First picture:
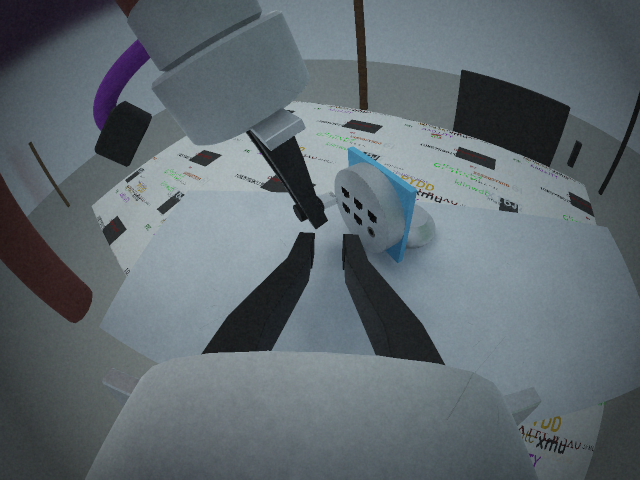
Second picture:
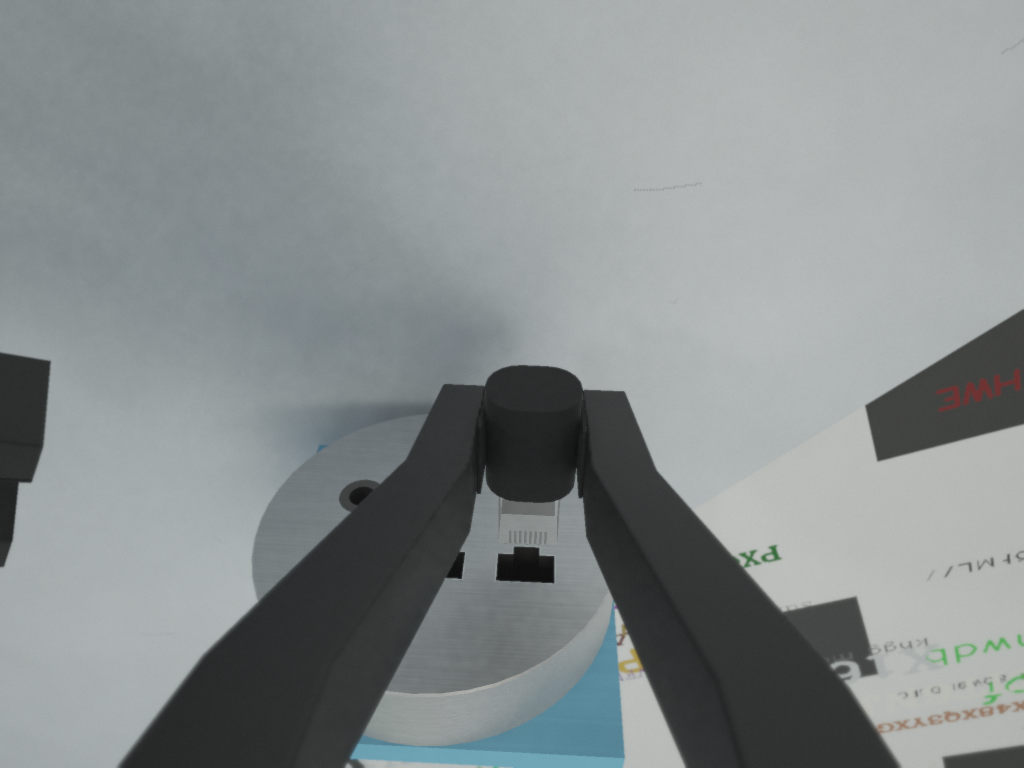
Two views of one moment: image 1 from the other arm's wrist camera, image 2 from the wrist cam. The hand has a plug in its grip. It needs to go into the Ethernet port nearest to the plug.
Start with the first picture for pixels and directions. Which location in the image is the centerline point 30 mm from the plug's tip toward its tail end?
(304,210)

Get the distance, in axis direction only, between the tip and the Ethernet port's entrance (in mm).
11.4 mm

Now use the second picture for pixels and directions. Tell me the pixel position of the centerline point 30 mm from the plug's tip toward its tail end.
(532,418)

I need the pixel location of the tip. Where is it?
(528,532)

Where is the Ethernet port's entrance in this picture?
(525,568)

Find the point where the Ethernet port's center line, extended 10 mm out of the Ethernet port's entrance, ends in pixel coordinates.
(527,536)

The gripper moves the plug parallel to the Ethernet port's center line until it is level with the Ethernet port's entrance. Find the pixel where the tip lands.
(526,568)

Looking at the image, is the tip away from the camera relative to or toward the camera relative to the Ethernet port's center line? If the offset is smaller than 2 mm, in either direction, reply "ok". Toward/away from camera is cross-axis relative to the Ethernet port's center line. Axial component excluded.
ok

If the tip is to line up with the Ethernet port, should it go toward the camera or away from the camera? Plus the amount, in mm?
Away, 0.1 mm

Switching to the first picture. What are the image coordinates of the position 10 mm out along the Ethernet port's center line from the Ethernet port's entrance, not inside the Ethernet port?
(336,196)

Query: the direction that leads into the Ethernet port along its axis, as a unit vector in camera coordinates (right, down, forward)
[0.86, -0.42, 0.28]

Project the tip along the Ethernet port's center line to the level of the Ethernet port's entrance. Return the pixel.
(345,192)

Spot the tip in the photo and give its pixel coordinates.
(334,196)

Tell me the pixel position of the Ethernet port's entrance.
(345,192)
